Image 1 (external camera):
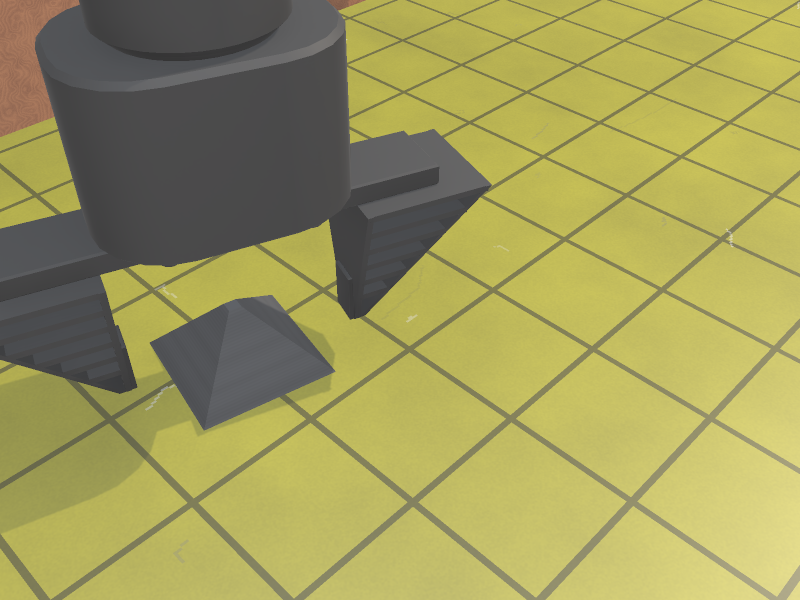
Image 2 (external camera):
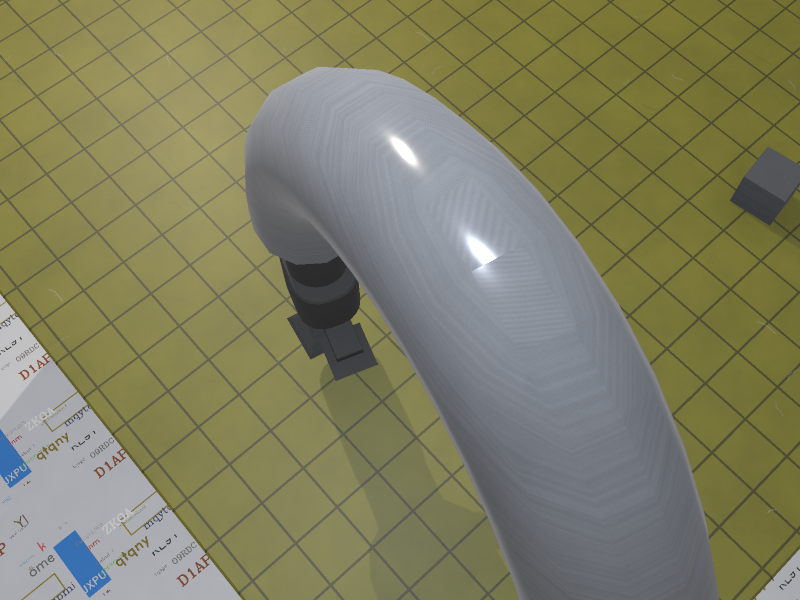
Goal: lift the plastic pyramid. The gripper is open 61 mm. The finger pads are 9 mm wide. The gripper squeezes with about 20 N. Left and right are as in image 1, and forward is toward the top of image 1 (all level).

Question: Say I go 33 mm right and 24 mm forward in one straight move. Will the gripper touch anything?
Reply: Yes.
